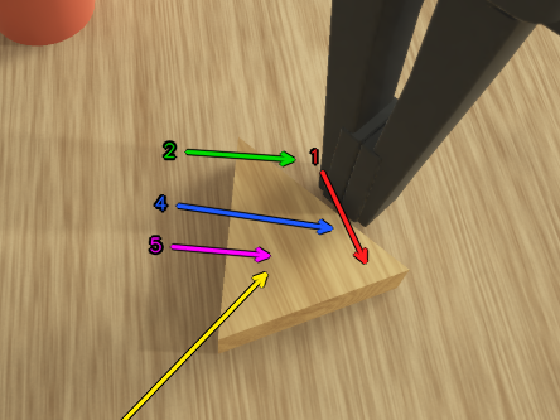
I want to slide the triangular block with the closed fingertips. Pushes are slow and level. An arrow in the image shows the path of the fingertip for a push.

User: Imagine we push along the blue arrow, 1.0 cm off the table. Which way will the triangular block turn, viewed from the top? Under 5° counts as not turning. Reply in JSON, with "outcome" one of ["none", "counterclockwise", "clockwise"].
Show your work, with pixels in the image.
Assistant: The push goes from [178, 205] to [329, 228].
In the image, it goes mostly right.
The center of mass is at [285, 253].
The push's line passes above the center of mass.
Pushing right, above the center of mass, turns it clockwise.
Answer: {"outcome": "clockwise"}
